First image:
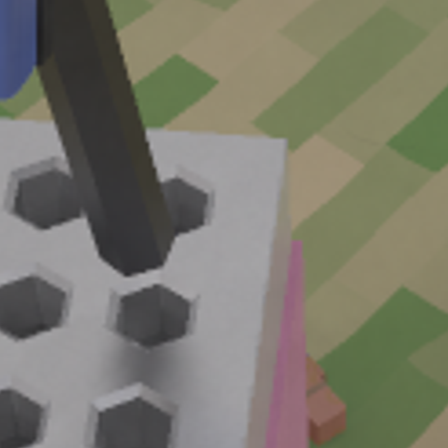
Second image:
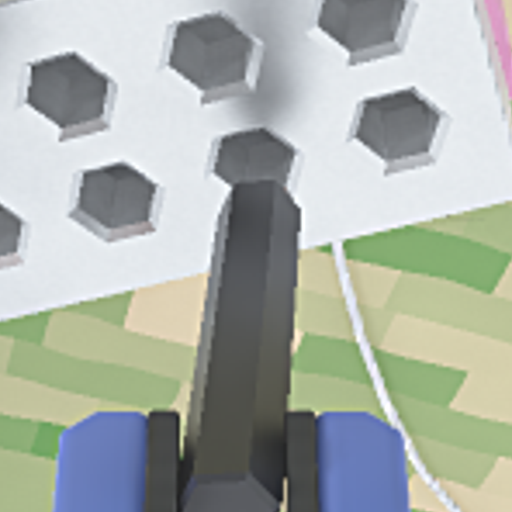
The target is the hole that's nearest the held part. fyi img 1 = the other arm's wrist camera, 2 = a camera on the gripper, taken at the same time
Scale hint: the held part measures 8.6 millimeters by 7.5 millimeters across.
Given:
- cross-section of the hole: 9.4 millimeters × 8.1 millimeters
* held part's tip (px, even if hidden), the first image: (138, 250)
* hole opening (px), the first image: (152, 310)
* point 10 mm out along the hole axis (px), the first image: (146, 255)
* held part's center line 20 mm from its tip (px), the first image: (101, 129)
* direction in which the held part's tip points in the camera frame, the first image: [0.11, 0.60, 0.79]
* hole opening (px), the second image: (253, 168)
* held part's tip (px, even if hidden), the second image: (259, 210)
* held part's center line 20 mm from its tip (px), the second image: (247, 320)
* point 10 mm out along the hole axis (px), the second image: (251, 225)
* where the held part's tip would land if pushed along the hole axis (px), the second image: (261, 157)
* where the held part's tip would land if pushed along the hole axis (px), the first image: (144, 301)

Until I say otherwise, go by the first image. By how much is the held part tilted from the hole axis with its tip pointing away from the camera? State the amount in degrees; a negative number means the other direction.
-2

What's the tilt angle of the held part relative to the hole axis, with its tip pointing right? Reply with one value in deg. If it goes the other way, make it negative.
7

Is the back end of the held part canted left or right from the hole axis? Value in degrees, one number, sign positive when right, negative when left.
-7

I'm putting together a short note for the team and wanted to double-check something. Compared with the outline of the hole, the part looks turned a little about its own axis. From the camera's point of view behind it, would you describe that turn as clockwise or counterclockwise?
Clockwise

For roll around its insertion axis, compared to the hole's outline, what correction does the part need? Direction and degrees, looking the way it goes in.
Counterclockwise 10°

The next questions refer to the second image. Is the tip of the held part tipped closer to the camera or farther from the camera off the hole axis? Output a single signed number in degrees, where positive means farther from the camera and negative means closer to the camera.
7

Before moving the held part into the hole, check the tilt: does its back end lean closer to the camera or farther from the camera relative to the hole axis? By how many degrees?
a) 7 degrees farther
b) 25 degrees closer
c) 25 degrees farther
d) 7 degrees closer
d
